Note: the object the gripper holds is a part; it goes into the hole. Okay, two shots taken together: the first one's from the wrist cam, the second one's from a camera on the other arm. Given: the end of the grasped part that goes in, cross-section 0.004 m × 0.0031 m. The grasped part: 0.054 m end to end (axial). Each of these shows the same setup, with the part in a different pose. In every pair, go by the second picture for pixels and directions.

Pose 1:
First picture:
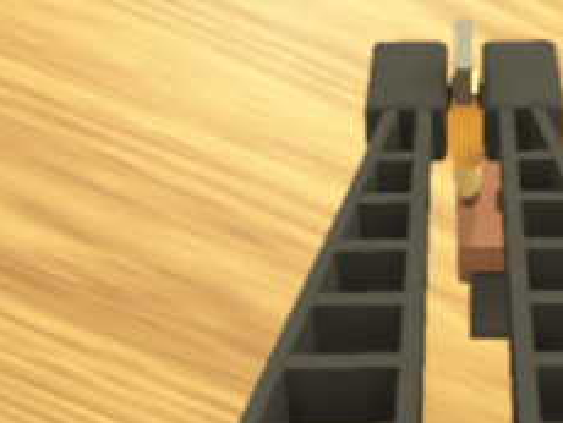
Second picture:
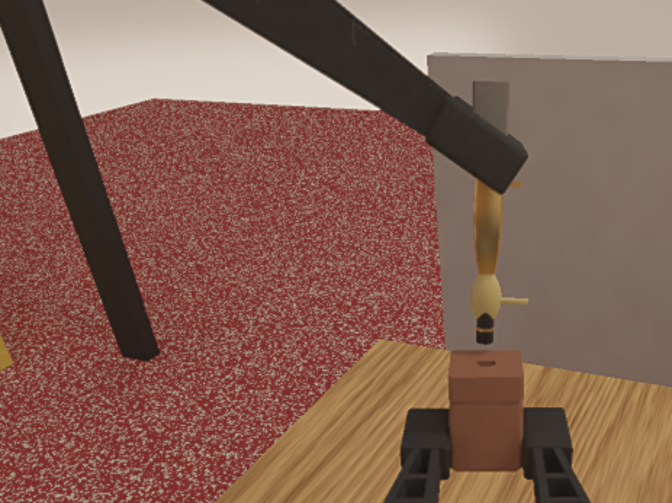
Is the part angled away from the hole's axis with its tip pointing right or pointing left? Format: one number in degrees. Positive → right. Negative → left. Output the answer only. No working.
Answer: -2

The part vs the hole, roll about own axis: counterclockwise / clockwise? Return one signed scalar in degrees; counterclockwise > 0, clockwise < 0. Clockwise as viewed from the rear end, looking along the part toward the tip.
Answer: 0

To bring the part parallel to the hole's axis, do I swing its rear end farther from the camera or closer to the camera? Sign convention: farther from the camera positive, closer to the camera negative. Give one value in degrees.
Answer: 0

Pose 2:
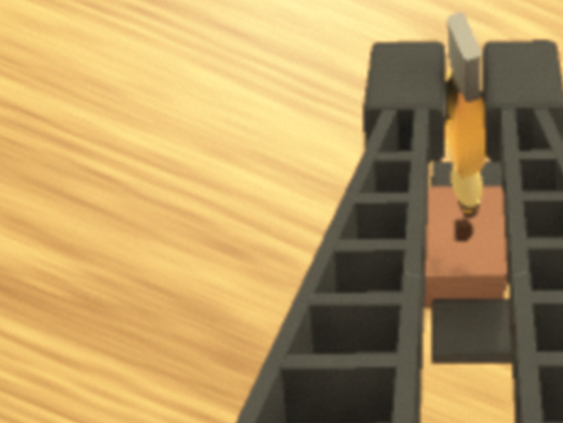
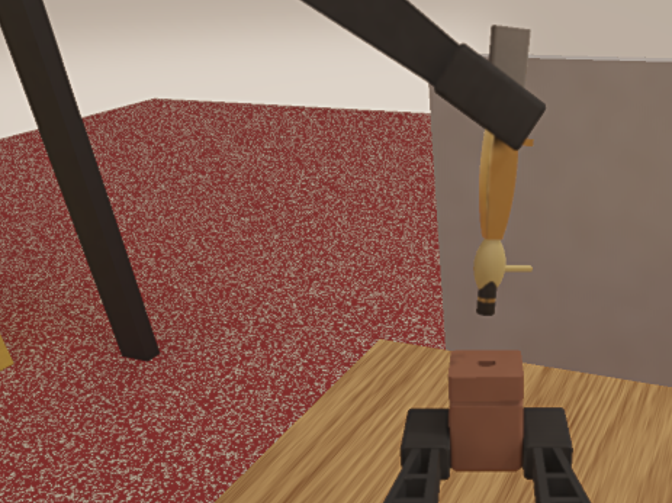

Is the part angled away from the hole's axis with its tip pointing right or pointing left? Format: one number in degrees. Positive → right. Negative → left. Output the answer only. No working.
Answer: -5

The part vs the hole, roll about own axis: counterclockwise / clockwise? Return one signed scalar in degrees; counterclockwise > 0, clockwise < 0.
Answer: +20

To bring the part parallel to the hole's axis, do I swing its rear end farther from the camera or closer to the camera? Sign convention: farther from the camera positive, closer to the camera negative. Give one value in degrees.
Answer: 0
